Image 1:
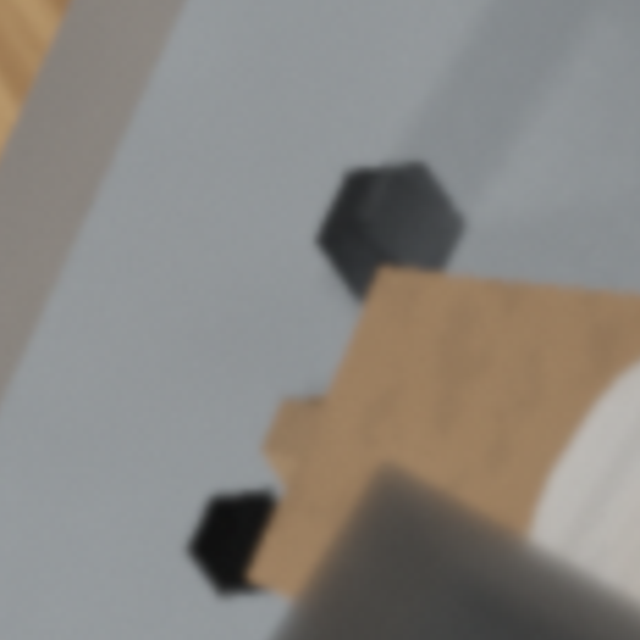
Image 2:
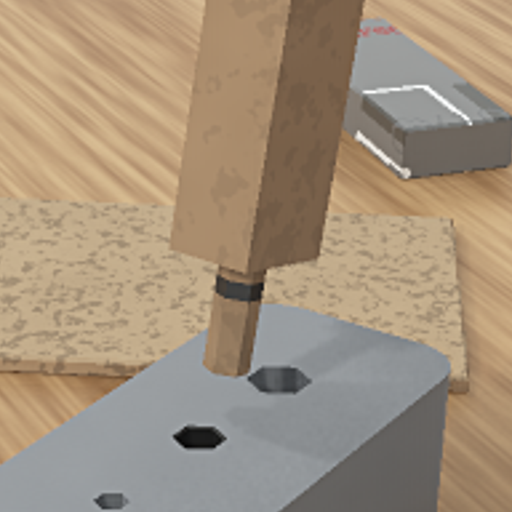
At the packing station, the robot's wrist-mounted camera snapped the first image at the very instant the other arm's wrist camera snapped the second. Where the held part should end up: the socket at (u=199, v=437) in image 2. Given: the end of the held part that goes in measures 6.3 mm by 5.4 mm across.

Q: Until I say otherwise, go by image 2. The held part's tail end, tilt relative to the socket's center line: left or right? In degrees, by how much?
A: Right, 7 degrees
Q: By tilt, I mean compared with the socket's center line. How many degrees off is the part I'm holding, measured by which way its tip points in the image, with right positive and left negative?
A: -7°
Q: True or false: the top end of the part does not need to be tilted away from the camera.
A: True
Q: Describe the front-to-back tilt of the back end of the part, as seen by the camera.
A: Leaning away from the camera
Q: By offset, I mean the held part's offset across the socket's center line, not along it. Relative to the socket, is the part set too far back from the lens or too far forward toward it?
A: Too far back from the lens, 7.4 mm.
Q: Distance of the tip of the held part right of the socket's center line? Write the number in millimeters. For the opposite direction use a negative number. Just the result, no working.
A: 3.2
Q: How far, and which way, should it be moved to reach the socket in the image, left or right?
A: 3.2 mm left
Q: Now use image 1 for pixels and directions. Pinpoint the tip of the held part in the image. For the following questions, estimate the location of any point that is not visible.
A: (310, 444)
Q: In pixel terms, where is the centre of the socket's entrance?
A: (245, 543)
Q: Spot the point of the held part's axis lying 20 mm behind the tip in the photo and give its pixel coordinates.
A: (445, 478)
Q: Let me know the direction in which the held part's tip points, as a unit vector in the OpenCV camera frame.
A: [-0.15, 0.09, 0.98]
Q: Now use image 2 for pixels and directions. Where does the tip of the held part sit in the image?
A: (225, 370)
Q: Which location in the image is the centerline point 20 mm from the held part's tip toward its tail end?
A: (250, 221)
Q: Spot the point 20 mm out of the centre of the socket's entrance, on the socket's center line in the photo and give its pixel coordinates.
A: (202, 297)
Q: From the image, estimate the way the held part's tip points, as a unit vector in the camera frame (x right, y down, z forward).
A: [-0.16, 0.90, 0.41]
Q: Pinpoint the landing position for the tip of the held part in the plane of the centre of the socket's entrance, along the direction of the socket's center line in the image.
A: (224, 411)
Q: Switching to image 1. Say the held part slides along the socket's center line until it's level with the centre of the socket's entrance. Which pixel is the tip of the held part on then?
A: (284, 413)
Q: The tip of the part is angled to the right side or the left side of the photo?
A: It is angled to the left side.
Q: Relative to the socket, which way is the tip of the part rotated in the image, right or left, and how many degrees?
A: Left, 6 degrees
